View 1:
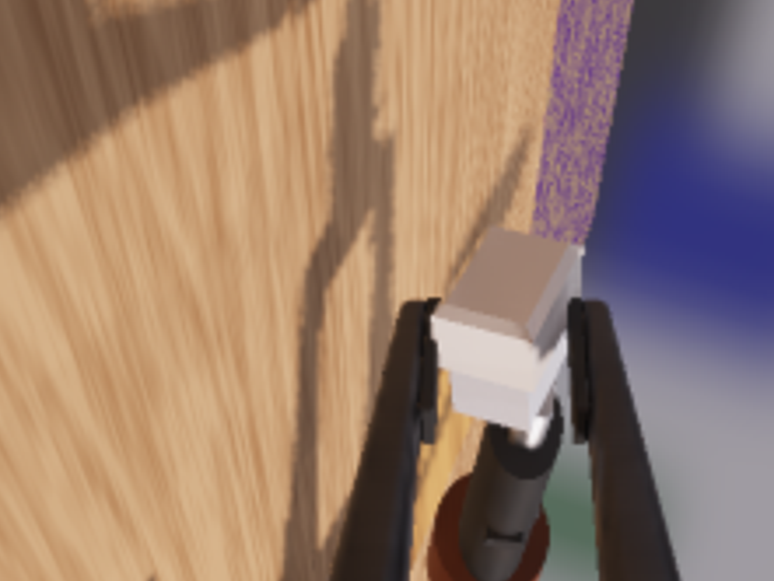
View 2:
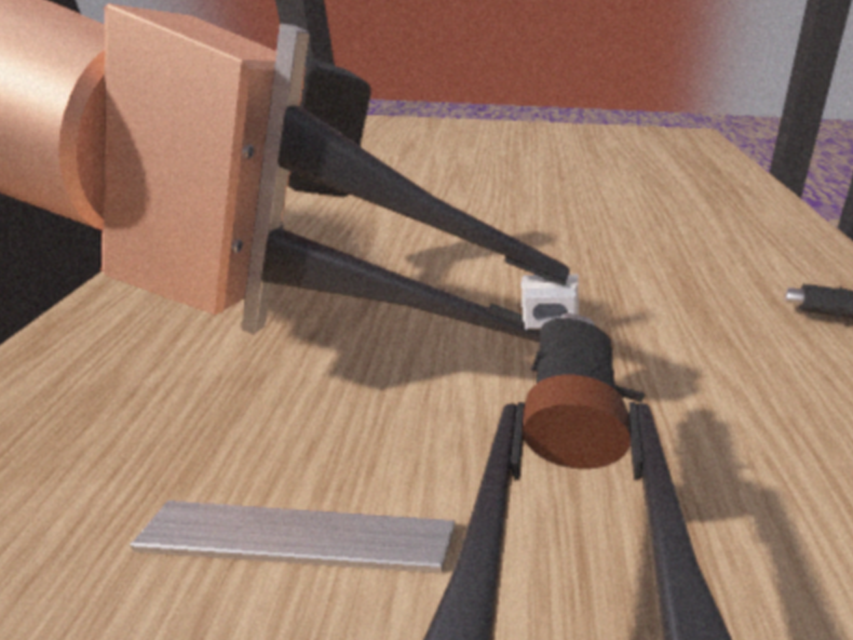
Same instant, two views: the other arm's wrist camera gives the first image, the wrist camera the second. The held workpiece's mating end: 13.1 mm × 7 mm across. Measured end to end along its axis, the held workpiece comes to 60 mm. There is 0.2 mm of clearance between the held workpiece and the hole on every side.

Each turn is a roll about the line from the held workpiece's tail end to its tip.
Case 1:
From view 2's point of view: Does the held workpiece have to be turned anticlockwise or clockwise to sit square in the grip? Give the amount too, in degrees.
19 deg anticlockwise
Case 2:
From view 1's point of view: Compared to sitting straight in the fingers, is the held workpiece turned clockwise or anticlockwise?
anticlockwise
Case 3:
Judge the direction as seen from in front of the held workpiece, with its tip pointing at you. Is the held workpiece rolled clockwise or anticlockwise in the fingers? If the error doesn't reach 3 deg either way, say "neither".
anticlockwise
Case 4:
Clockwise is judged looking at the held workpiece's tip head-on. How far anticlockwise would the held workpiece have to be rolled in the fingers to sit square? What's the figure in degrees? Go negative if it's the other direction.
-19
